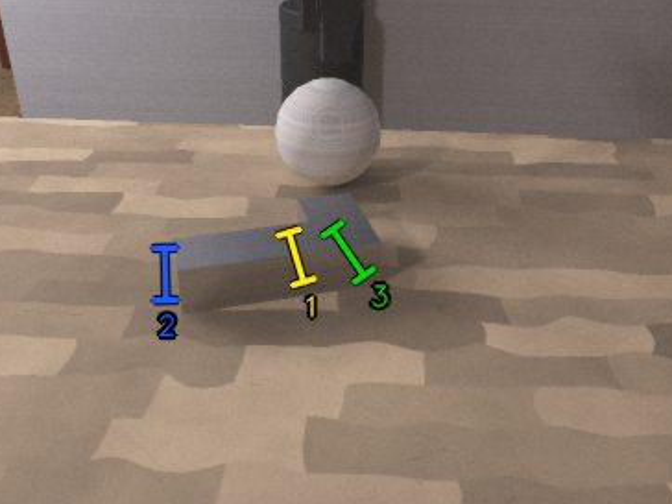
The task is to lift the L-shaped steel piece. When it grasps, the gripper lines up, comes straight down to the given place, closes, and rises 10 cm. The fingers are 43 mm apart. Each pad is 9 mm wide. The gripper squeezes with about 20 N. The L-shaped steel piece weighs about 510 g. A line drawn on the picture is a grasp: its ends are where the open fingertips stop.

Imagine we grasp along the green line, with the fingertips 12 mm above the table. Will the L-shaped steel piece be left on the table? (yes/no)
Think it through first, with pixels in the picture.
Open fingertips: (332, 229) and (363, 275)
Way in: a finger hits the L-shaped steel piece at (317, 206).
Answer: yes
